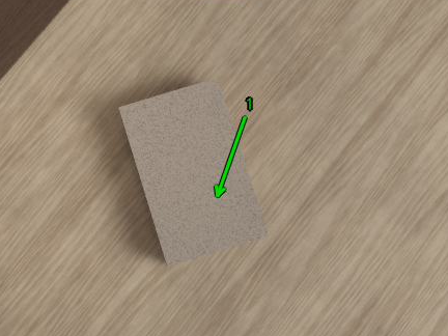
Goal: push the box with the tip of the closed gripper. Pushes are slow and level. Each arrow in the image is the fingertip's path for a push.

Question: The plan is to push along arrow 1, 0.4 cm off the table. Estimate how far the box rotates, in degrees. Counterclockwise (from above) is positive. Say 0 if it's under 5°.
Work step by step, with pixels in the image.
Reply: The push goes from (244, 117) to (217, 195).
In the image, it goes mostly down.
The center of mass is at (191, 172).
The push's line passes right of the center of mass.
Pushing down, right of the center of mass, turns it clockwise.
Answer: -16
